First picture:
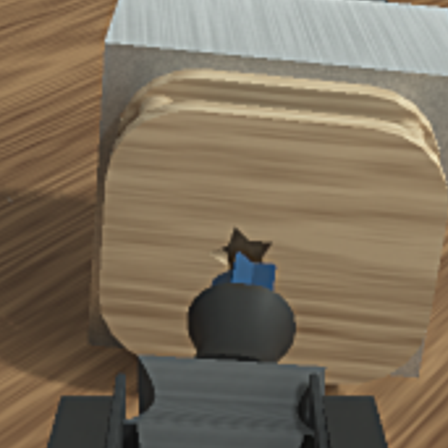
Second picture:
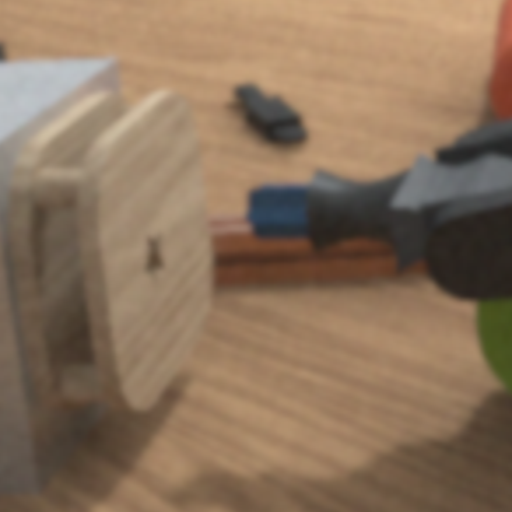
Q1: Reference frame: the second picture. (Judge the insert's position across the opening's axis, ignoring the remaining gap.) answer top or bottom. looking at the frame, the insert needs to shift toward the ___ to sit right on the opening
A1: bottom

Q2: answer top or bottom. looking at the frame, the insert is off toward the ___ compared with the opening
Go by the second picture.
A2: top

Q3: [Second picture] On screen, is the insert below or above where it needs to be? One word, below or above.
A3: above

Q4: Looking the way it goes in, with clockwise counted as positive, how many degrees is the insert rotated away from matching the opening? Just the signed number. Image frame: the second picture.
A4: -4.9

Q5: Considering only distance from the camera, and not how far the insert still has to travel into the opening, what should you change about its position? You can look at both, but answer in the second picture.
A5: Move it farther from the camera

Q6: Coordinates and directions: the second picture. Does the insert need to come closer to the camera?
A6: No.

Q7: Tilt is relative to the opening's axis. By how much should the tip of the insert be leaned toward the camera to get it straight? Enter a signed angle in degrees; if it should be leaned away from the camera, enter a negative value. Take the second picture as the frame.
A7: 2.9°

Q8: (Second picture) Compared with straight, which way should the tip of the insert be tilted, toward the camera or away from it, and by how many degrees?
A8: Toward the camera, 2.9°

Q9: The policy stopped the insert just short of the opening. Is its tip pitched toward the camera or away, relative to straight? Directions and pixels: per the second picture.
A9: Its tip is pitched away from the camera.
